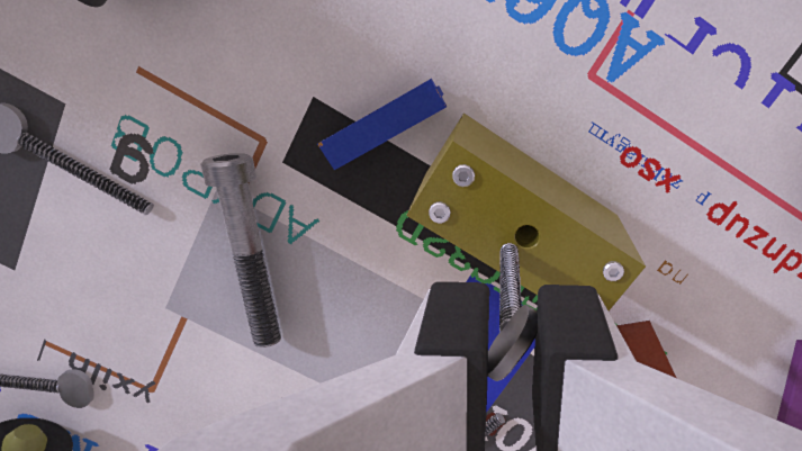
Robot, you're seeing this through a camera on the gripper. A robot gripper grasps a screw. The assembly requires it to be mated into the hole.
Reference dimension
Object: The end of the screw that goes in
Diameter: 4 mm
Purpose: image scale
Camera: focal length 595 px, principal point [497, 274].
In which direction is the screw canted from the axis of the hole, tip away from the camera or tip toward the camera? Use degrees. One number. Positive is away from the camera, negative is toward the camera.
0
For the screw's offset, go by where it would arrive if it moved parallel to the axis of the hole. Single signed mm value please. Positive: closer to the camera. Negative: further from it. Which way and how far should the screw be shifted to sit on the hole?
3.0
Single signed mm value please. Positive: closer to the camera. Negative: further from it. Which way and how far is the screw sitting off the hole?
-3.0
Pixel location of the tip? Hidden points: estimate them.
[509, 251]
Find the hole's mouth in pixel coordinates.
[527, 236]
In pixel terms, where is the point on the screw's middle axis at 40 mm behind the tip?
[511, 347]
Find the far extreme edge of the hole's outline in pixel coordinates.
[527, 247]
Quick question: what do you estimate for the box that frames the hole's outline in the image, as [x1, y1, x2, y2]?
[515, 225, 539, 247]
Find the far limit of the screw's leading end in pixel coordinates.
[509, 259]
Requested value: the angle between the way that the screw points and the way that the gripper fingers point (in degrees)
0°
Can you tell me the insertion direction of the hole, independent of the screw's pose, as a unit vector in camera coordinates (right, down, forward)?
[0.01, -0.41, 0.91]
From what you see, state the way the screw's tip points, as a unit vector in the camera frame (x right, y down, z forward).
[0.01, -0.41, 0.91]
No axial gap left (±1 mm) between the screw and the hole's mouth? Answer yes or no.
yes
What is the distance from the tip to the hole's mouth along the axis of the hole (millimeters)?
0.2 mm
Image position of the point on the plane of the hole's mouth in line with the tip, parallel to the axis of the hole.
[509, 250]
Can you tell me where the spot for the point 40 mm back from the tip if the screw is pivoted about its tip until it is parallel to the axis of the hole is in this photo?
[511, 347]
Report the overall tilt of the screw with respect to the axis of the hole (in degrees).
0°
